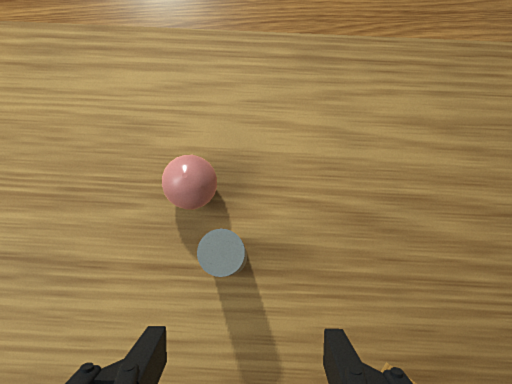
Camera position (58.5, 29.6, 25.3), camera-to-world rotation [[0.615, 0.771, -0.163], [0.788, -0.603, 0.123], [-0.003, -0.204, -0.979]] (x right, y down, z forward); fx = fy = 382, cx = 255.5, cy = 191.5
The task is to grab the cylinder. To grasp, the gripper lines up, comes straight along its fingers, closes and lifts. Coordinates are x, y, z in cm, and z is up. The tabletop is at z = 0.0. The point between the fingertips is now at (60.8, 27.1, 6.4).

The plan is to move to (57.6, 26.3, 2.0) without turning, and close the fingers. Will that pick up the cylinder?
No.

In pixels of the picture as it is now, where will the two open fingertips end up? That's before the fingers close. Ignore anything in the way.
(141, 292) and (265, 294)

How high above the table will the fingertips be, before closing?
2.0 cm

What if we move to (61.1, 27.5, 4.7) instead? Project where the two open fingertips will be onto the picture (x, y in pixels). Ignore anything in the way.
(184, 337) and (327, 339)
